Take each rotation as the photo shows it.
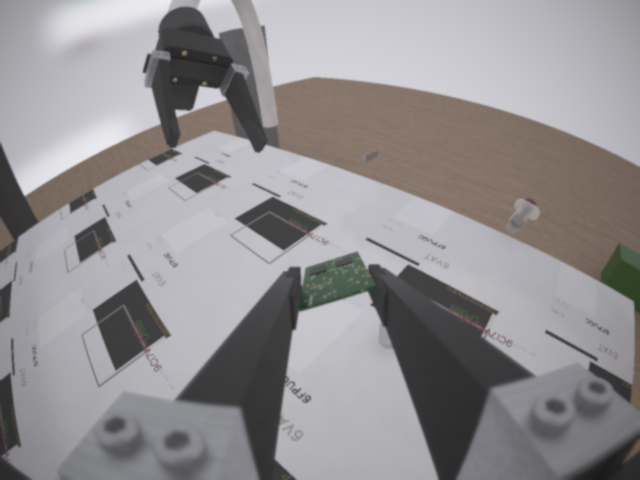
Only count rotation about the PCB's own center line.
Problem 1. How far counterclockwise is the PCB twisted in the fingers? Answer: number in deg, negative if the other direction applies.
16

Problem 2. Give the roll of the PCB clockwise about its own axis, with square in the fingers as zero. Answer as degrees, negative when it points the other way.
-16

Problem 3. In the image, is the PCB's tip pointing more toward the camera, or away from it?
Away
